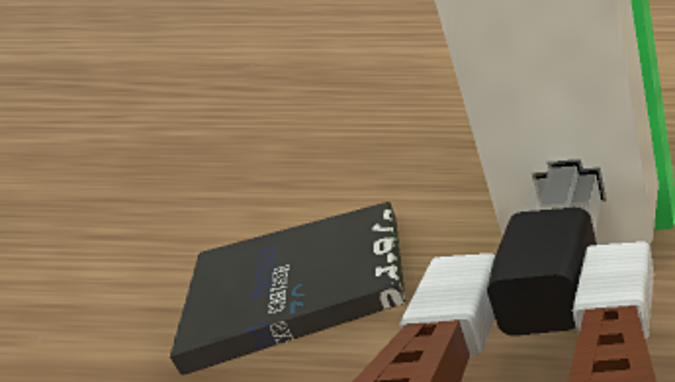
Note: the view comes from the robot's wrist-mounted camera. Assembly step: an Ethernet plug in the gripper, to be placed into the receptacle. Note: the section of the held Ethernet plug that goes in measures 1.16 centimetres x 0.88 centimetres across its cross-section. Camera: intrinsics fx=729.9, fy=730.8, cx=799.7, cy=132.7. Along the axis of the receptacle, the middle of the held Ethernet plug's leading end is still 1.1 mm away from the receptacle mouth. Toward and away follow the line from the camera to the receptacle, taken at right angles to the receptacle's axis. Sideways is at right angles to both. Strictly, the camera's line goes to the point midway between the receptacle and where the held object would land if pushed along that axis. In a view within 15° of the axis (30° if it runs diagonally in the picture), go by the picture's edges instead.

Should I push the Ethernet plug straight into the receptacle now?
Yes. It's lined up and straight, so push it straight in.
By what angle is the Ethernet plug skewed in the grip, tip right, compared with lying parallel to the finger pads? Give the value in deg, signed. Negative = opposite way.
0.0
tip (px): [568, 190]
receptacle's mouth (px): [569, 187]
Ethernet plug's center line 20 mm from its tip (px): [549, 254]
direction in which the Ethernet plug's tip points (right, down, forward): [-0.11, -0.48, 0.87]
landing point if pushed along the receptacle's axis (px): [569, 187]
